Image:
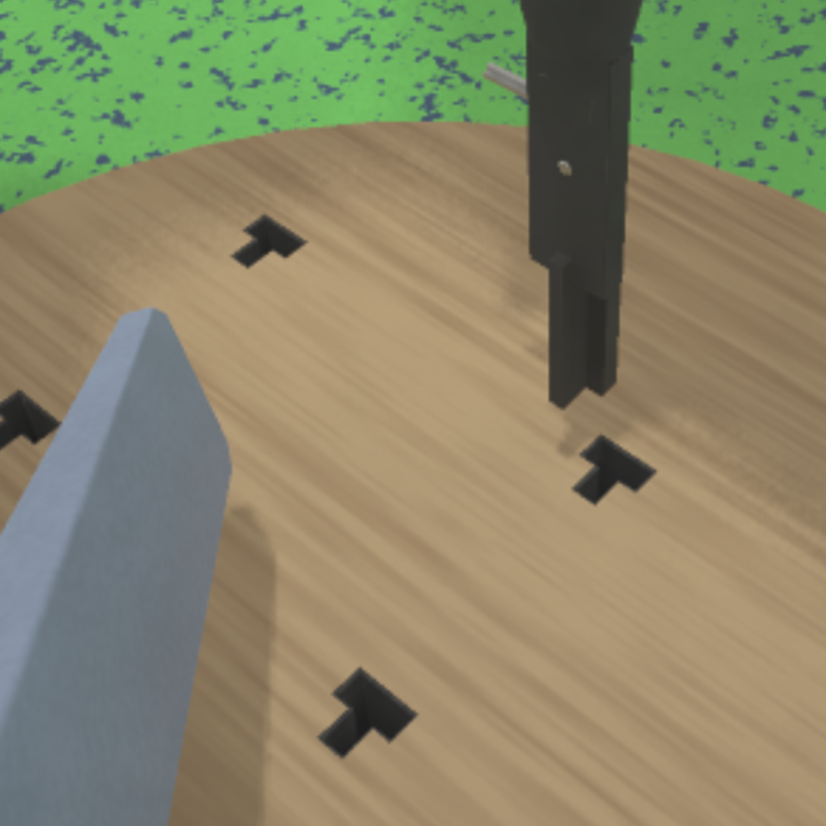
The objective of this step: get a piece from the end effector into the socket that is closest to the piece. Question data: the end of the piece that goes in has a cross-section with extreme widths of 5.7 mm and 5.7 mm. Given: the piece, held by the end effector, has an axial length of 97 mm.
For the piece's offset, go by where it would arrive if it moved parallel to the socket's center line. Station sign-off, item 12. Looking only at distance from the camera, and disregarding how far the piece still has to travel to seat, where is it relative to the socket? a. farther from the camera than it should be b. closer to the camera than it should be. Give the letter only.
a
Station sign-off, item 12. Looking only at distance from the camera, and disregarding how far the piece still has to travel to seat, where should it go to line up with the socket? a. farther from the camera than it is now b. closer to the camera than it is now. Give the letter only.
b
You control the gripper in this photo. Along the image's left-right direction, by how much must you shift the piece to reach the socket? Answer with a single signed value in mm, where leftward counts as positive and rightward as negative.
-3.3 mm
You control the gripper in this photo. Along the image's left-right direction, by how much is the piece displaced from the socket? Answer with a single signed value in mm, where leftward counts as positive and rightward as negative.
+3.3 mm
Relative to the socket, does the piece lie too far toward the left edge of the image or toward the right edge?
It lies too far toward the left edge.
